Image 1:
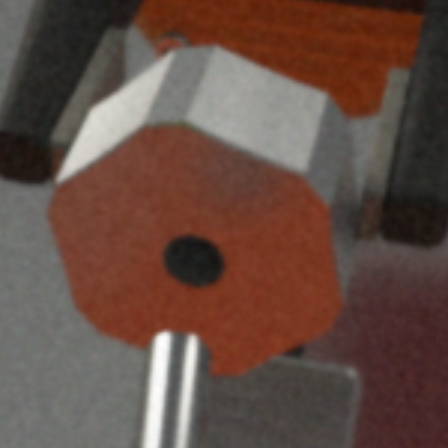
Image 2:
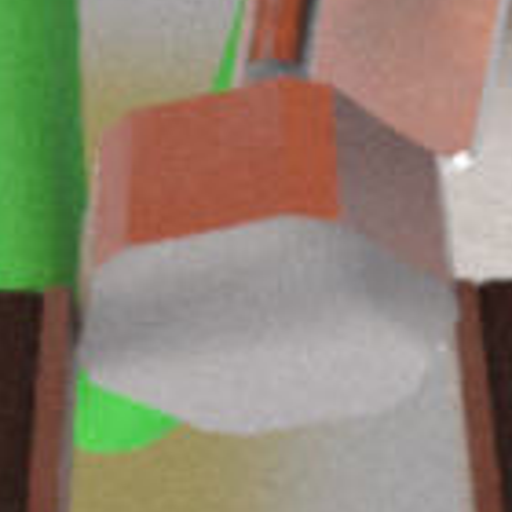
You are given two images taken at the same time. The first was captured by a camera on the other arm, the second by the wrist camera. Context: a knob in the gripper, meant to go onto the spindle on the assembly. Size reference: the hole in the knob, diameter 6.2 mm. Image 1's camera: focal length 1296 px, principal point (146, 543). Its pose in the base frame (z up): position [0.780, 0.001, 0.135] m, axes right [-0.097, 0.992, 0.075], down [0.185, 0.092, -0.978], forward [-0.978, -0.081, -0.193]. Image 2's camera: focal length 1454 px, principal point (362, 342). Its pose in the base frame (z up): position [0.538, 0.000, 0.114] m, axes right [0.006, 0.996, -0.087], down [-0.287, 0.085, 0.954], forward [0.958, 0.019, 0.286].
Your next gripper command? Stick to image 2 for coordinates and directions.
Tilt the knob's back end 8° left and 4° away from the camera, pivoting on its leading end. Shift the knob 0.9 mm away from the camera. Then push it straight on.
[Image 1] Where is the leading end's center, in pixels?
(193, 261)
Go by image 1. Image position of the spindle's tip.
(179, 351)
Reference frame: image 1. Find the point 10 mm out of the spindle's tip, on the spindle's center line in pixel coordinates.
(187, 275)
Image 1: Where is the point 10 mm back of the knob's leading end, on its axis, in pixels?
(215, 200)
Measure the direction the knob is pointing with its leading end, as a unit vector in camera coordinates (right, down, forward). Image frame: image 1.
[-0.24, 0.75, -0.62]
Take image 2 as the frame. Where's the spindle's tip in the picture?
(276, 86)
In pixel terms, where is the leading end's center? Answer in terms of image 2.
(262, 202)
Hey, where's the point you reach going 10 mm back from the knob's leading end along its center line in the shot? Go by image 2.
(264, 303)
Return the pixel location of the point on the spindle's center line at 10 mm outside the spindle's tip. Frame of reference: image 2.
(261, 179)
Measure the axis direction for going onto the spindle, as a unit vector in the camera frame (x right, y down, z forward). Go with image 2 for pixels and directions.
[0.09, -0.86, 0.50]
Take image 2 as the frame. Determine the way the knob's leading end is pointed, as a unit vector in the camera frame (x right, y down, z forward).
[-0.06, -0.83, 0.55]
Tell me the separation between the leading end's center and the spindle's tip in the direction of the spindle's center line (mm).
12.9 mm
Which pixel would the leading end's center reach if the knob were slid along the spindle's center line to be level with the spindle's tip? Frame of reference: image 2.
(281, 80)
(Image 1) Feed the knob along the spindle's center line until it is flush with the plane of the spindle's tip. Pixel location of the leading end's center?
(183, 359)
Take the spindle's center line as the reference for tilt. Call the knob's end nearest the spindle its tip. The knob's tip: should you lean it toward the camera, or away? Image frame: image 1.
away
